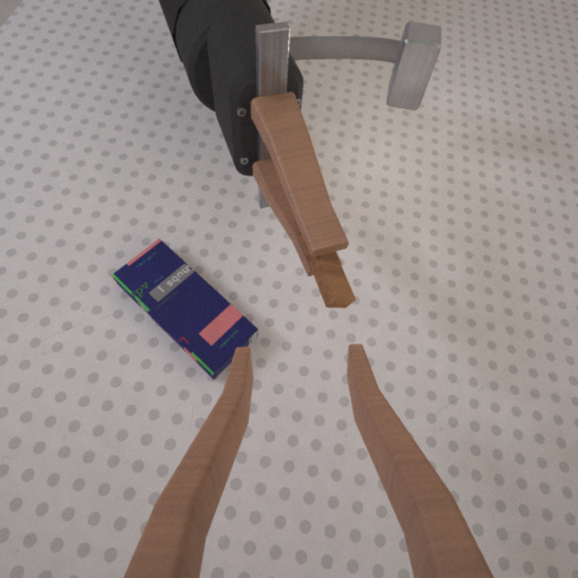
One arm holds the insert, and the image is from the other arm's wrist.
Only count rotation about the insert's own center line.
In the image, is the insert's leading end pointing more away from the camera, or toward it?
Toward
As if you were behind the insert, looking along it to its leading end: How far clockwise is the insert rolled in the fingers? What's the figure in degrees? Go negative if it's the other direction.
-31.8
